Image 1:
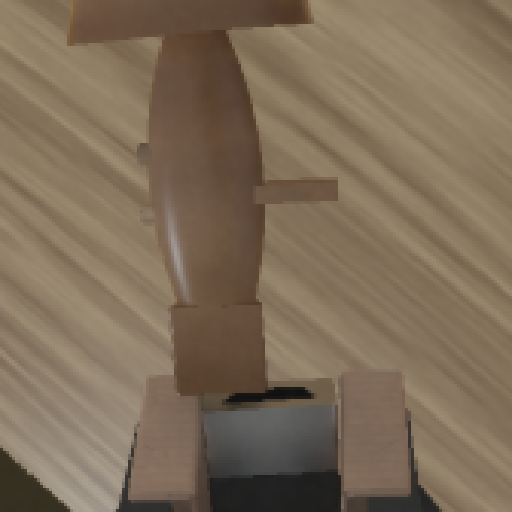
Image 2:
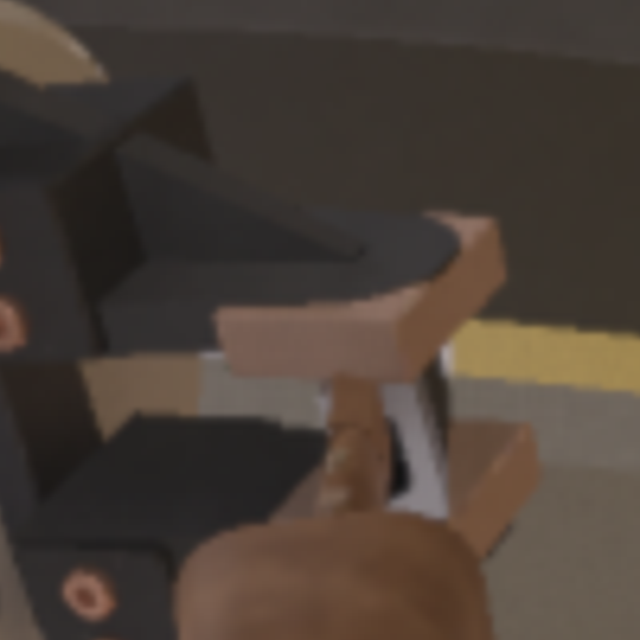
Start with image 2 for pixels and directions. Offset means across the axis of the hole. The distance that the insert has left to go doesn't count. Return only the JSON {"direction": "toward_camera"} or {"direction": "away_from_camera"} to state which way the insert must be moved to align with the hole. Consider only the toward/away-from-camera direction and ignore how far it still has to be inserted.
{"direction": "away_from_camera"}
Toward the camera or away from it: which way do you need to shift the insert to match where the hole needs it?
Away
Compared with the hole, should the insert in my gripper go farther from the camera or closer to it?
It should go farther from the camera.
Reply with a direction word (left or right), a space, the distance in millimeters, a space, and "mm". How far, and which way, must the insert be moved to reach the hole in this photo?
right 2 mm
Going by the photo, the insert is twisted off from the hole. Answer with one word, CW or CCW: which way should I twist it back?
CCW
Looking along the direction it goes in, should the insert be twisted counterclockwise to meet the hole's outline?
Yes.
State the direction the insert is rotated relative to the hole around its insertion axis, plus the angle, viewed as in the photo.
clockwise, 5°
